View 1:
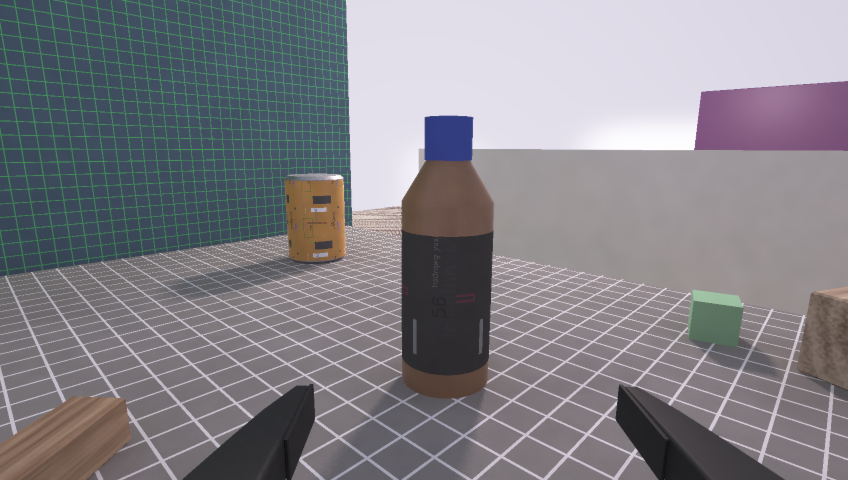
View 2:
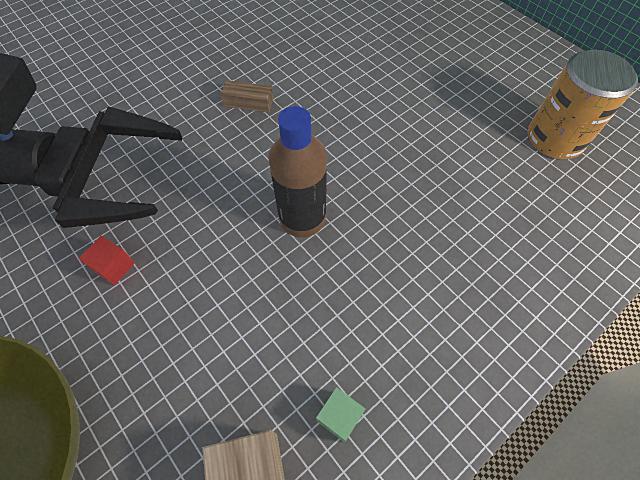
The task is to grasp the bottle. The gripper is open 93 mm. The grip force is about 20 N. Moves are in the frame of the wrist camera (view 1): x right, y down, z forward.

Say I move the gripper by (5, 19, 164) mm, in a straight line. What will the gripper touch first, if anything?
The table

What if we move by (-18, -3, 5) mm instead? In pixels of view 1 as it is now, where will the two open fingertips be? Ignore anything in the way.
(261, 387) and (553, 388)

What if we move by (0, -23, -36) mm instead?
(275, 356) and (686, 357)

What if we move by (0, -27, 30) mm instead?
(334, 299) and (582, 300)

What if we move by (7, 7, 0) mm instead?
(338, 424) and (639, 425)

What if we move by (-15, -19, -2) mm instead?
(261, 342) and (569, 343)

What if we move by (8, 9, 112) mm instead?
(377, 344) and (544, 345)

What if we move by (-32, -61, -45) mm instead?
(108, 185) and (556, 187)

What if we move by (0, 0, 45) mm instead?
(341, 361) and (568, 361)
